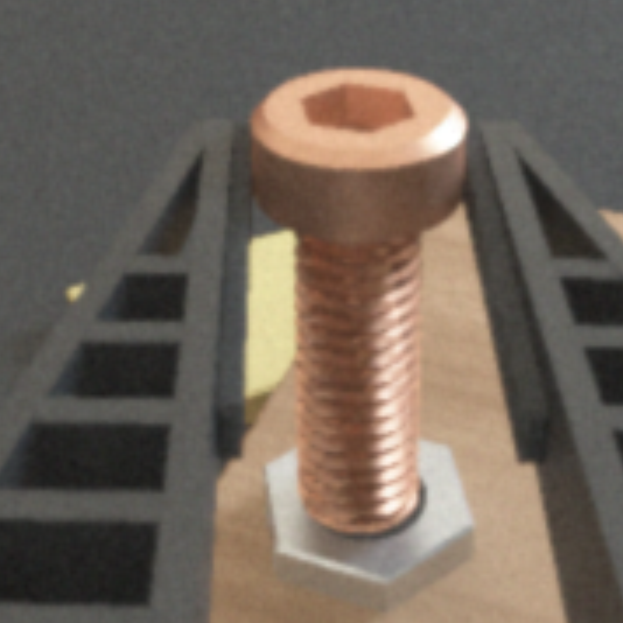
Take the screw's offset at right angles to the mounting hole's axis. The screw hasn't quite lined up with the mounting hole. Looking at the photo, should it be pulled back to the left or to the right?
It should be pulled back to the right.
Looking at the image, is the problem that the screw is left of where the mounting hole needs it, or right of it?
It's left of it.
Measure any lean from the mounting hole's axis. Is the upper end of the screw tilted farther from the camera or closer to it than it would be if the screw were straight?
farther
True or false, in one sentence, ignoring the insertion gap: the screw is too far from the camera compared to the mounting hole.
False, it is not too far from the camera.
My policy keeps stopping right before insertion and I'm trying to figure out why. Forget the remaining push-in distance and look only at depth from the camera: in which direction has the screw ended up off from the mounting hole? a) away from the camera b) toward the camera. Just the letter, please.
b
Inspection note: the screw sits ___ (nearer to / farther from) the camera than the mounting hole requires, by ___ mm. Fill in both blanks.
Nearer to, 0.8 mm
